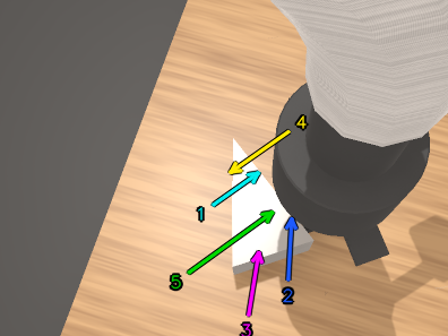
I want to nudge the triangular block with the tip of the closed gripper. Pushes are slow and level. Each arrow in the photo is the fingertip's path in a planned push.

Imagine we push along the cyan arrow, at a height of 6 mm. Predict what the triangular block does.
It slides, and turns clockwise by about 30° (seen from above).
